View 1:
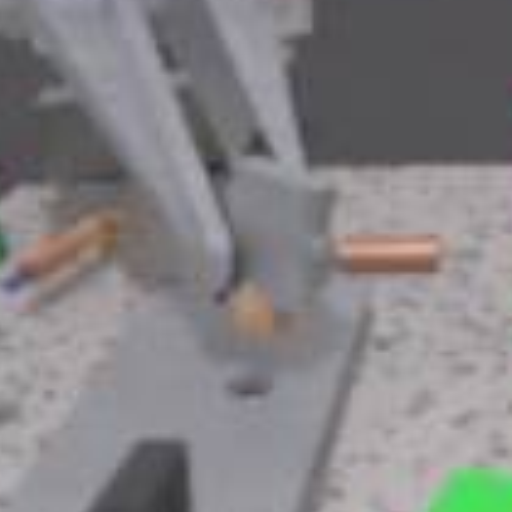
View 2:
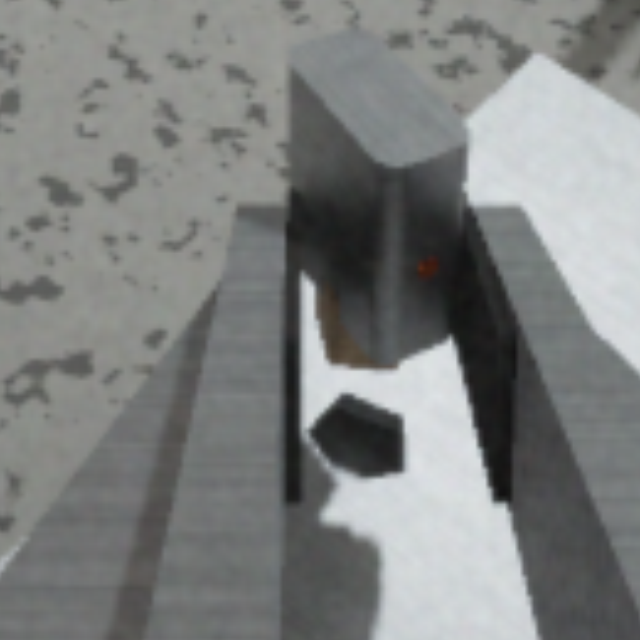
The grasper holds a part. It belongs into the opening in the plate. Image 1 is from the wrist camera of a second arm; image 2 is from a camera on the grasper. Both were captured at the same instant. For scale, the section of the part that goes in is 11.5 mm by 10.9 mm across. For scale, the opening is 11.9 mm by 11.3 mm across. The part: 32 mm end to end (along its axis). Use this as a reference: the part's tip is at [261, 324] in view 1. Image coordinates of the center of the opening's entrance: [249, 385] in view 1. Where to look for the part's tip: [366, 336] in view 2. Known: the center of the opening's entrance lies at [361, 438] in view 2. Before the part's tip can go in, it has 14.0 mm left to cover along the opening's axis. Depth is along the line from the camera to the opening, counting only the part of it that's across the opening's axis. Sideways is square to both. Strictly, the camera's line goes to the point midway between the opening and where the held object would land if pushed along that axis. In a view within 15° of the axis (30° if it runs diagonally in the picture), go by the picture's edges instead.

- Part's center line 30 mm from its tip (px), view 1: [283, 183]
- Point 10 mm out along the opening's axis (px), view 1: [244, 341]
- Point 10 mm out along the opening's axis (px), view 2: [384, 386]
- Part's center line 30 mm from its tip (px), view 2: [374, 112]
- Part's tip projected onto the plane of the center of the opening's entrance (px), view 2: [335, 410]
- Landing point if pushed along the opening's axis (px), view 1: [268, 387]
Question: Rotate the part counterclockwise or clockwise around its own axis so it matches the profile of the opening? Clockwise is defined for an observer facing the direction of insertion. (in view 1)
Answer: Counterclockwise
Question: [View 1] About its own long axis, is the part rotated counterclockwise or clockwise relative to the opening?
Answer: Clockwise
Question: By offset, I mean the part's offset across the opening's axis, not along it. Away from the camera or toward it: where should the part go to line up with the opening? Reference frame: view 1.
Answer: Away from it
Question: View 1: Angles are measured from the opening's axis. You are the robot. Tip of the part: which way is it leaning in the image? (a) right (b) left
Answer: b
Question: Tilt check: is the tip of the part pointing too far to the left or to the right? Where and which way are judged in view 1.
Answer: left
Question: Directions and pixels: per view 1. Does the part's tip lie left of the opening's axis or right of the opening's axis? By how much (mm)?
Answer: Right, 3.8 mm
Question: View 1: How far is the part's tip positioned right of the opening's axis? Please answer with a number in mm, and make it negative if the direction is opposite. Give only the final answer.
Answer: 3.8
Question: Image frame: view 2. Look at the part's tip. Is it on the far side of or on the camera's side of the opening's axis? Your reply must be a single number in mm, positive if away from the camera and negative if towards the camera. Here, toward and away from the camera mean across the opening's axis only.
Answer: 2.0
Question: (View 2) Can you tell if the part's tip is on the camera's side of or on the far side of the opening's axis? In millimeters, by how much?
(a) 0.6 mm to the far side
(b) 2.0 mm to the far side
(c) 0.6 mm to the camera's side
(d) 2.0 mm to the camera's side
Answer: b
